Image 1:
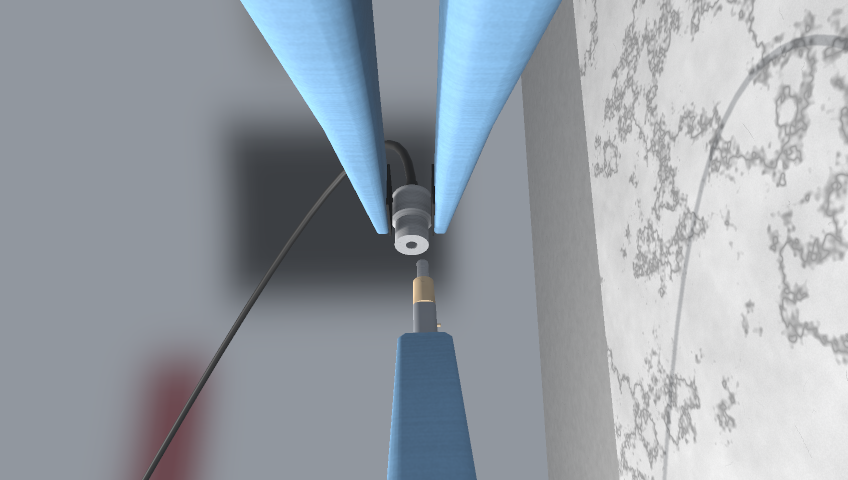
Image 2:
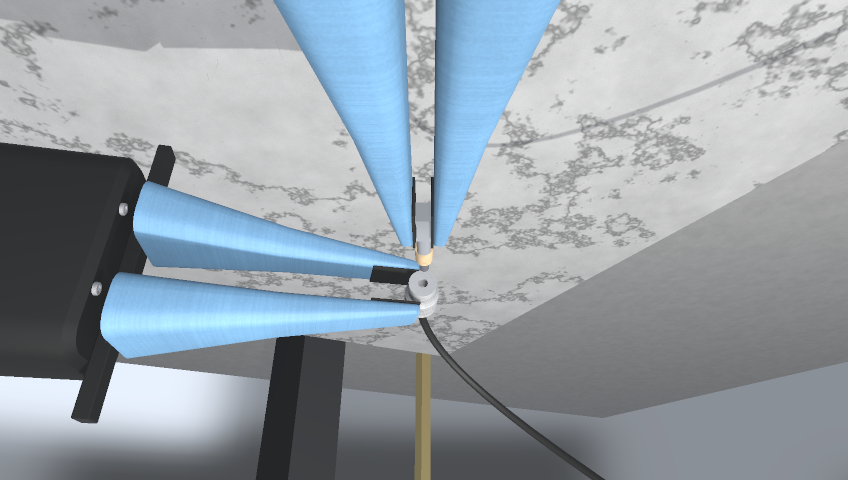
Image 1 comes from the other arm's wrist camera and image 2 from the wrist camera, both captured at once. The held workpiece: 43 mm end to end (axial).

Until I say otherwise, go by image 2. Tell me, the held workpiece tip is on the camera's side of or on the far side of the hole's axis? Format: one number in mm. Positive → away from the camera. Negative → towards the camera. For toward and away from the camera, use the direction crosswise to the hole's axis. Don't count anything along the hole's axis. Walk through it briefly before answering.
Image 2: leading end at (424, 267), hole at (422, 283)
Image 1: leading end at (422, 262), hole at (411, 245)
Let g be the gap along the axis, d the offset away from image 2's camera, and s the offset to the right in image 2
s ≈ -0.1 mm
In image 2 it looks 6.4 mm out along the axis: 0.41 g + 0.91 d = 6.4
In image 1 it looks 6.1 mm out along the axis: 0.8 g + 0.04 d + 0.6 s = 6.1
Solving: g = 7.5 mm, d = 3.6 mm
Answer: 3.6
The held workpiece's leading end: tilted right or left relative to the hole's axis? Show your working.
Leading end at (424, 267)
30 mm back along its center line: (423, 231)
If it were straight, that would be at (427, 232)
The difference has a component of 4.6 px left
At about 2.7 px/mm, that's 4.6 / 2.7 = 1.7 mm
Its back end leans asin(1.7 / 30) = 3° that way, so its leading end points right
Answer: Right
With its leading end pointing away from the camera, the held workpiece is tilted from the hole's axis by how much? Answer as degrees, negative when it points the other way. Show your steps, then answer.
Leading end at (424, 267)
30 mm back along its center line: (423, 231)
If it were straight, that would be at (427, 232)
The difference has a component of 1.5 px away from the camera
At about 2.35 px/mm, that's 1.5 / 2.35 = 0.6 mm
Its back end leans asin(0.6 / 30) = 1° that way, so its leading end points towards the camera
Answer: -1
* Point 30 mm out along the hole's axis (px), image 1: (411, 320)
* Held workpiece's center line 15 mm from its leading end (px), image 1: (424, 298)
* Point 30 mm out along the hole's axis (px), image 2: (426, 251)
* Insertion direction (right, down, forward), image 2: [-0.05, 0.48, 0.88]
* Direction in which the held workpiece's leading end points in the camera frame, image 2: [0.01, 0.50, 0.87]
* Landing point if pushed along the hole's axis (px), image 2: (423, 275)
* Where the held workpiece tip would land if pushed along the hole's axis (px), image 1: (422, 245)
